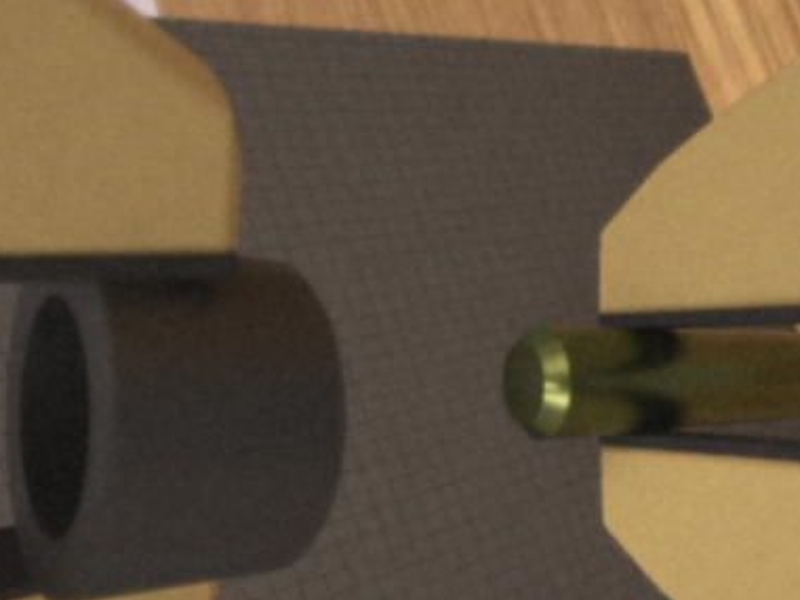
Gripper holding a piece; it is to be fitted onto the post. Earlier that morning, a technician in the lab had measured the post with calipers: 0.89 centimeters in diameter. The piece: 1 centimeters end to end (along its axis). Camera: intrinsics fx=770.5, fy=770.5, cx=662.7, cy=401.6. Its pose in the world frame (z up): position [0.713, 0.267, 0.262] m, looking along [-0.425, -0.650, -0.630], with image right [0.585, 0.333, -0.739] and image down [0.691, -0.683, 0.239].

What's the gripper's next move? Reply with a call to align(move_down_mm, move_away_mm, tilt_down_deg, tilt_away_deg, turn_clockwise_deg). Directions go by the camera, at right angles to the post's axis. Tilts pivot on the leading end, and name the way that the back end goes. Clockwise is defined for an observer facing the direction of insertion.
align(-1.5, 1.5, 2, 11, 0)
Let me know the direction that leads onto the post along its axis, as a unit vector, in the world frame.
[0.14, -0.14, -0.98]
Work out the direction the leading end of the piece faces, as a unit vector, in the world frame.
[0.03, -0.30, -0.95]
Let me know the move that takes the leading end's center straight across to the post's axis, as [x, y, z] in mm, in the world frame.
[-2.1, -0.1, -0.3]
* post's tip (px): [522, 383]
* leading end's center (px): [267, 415]
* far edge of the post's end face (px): [502, 384]
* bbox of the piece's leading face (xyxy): [205, 261, 348, 570]
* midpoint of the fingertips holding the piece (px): [218, 399]
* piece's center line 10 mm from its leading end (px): [58, 417]
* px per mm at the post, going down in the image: 13.2
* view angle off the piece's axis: 65.8°
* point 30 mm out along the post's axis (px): [1, 397]
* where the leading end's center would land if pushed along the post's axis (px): [533, 402]
